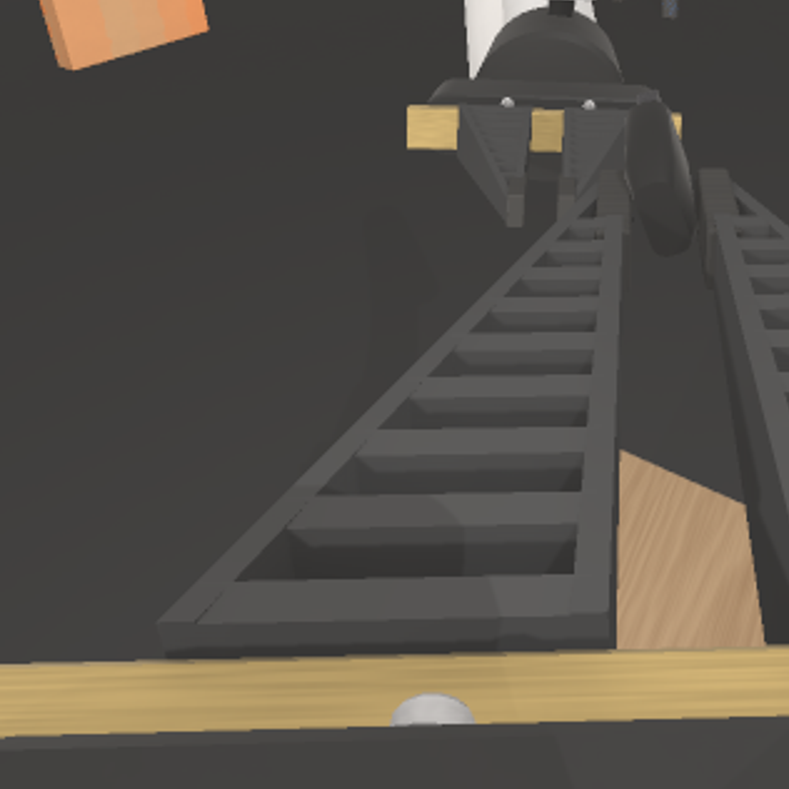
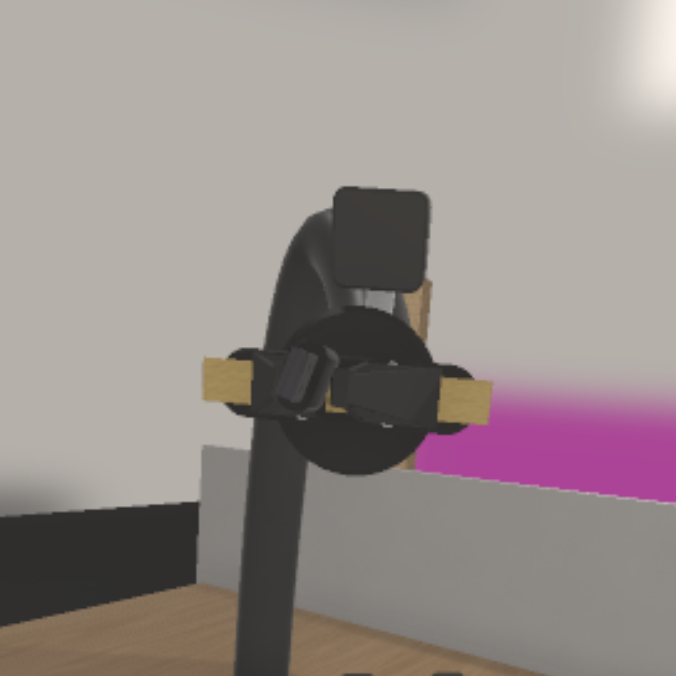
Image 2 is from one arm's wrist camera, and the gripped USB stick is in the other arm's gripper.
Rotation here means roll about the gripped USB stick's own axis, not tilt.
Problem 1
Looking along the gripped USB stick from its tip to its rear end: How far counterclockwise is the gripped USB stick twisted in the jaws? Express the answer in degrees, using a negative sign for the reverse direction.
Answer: -18
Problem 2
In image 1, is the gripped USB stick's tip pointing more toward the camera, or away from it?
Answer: away
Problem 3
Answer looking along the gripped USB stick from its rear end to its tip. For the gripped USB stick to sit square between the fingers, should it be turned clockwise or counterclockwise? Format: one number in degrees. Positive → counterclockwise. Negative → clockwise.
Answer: -18
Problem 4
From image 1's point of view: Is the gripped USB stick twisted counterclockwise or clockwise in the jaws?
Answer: counterclockwise
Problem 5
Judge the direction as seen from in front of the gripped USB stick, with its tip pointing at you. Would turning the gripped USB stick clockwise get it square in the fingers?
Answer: no
